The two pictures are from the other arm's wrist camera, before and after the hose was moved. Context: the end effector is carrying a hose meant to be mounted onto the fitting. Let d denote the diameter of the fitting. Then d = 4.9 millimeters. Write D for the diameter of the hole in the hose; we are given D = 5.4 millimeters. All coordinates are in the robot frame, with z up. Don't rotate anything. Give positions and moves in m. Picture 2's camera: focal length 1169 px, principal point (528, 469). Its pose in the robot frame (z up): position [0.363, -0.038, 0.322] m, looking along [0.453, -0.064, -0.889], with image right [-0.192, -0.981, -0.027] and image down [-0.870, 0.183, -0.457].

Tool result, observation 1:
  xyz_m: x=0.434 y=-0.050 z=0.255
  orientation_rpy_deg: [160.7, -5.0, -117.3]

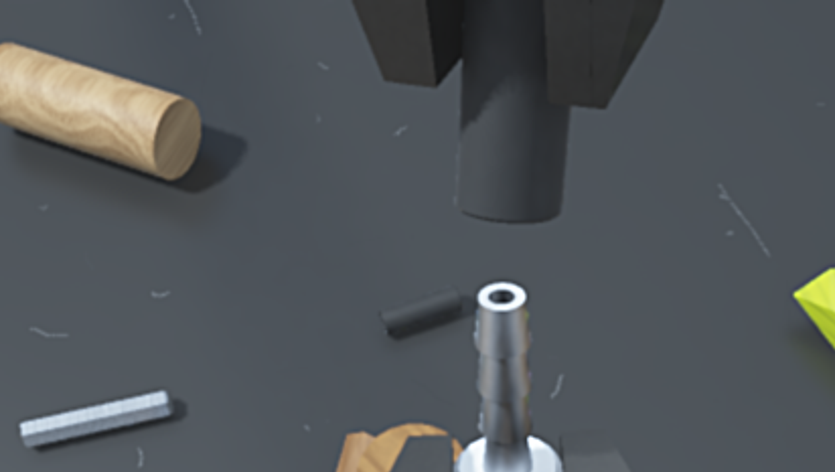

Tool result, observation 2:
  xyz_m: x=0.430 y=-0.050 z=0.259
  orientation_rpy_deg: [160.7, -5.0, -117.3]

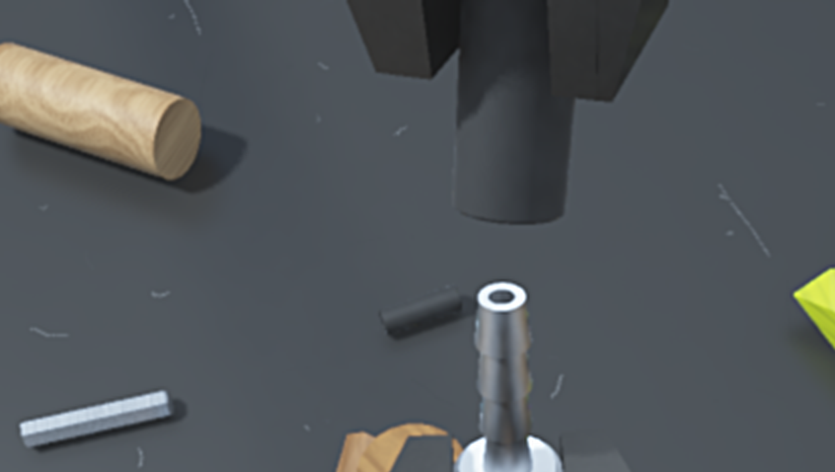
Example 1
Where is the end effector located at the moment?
x=0.430 y=-0.050 z=0.259
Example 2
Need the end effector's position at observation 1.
x=0.434 y=-0.050 z=0.255
